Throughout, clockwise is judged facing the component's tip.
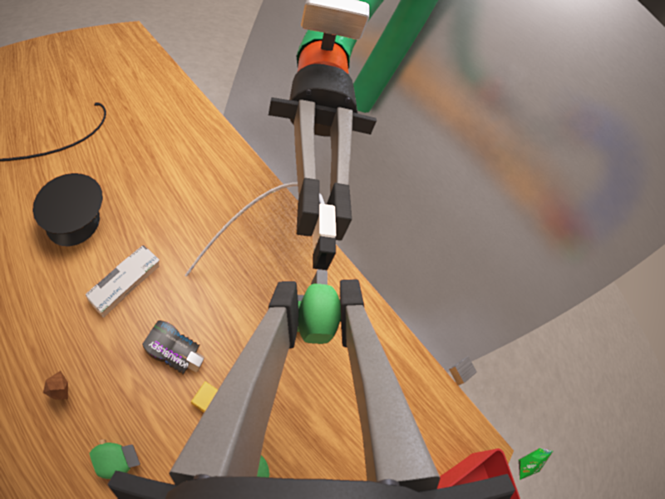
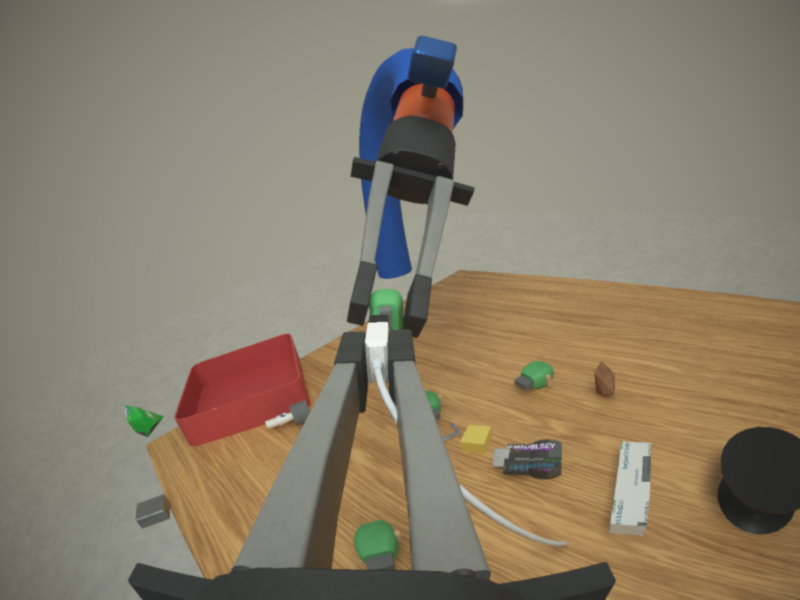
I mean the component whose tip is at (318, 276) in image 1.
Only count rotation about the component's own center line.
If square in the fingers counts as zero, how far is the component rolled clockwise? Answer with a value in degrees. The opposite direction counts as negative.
-16
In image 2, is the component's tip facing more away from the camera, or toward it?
toward
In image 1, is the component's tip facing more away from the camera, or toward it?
away
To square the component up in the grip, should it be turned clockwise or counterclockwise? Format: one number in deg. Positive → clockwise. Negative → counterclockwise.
16
